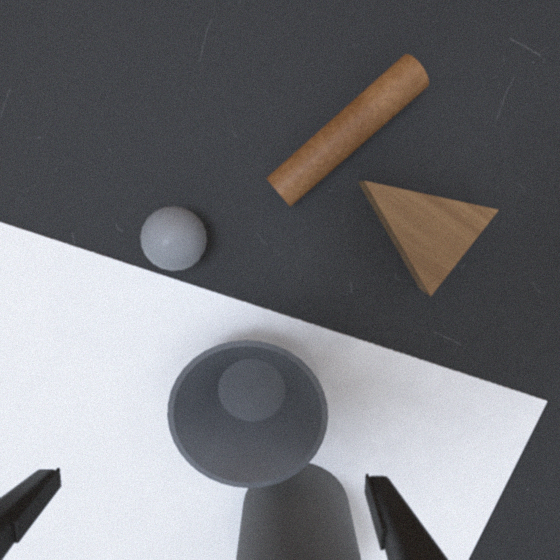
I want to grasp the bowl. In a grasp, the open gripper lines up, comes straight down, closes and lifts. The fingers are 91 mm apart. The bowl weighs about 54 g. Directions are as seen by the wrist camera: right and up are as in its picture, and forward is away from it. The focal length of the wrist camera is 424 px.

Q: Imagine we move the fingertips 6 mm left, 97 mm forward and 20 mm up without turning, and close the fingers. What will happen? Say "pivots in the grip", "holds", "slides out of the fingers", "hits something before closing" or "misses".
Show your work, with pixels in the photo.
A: Open fingertips: [144, 353] and [316, 357]
Their height above the table: 43 mm
Way in: clear.
Between the pads: nothing. They close 6 mm short of it.
Answer: misses
